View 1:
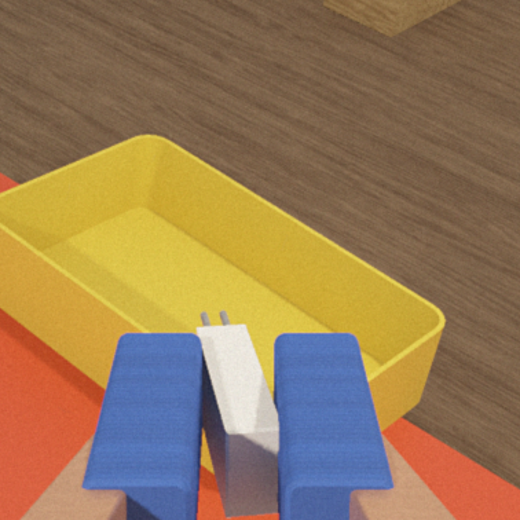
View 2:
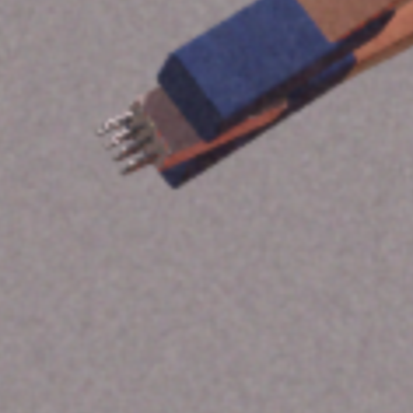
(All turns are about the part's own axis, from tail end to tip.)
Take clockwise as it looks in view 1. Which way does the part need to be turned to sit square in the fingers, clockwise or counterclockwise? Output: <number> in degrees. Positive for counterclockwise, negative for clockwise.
0

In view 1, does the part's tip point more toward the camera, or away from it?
Away
